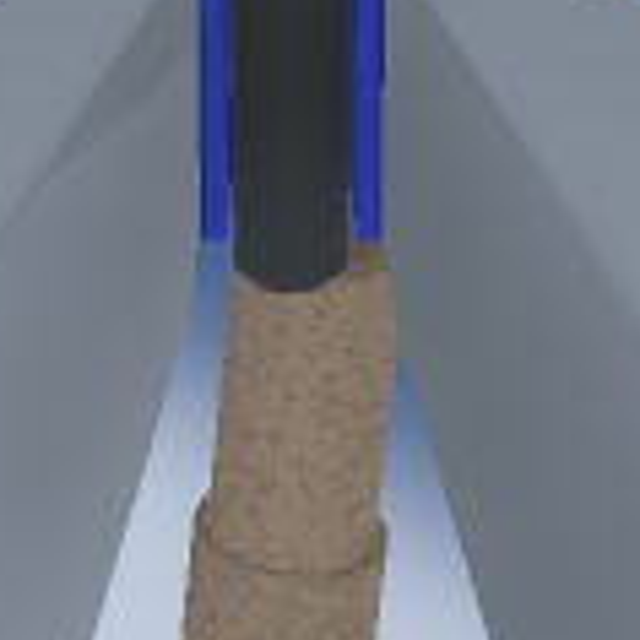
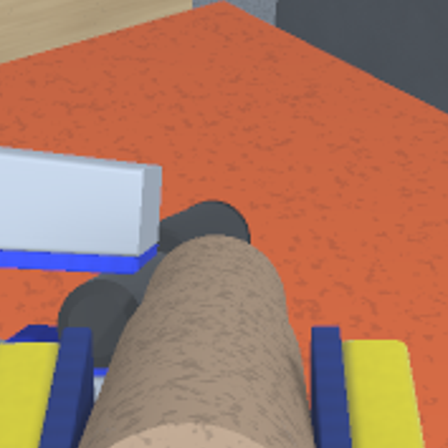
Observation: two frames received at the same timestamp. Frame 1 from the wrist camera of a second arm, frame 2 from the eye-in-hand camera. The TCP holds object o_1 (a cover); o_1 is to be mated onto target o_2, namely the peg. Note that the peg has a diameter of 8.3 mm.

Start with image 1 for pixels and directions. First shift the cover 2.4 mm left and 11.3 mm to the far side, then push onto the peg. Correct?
No. That move goes the wrong way. Swing the cover's back end 6° right and 4° to the near side, pivoting on its leading end. Move the cover 2.4 mm left and 11.3 mm to the near side. Then slide it straight on.
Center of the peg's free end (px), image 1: [291, 279]
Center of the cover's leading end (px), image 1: [323, 240]
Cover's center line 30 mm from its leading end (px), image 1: [283, 593]
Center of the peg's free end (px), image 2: [97, 325]
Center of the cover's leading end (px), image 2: [215, 306]
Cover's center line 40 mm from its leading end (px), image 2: [200, 444]
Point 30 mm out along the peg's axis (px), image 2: [27, 378]
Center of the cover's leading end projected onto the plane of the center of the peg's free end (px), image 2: [216, 305]
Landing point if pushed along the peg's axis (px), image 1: [323, 229]
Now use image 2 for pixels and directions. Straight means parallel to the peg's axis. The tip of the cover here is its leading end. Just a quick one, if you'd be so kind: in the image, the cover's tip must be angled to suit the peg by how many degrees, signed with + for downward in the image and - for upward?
+6°
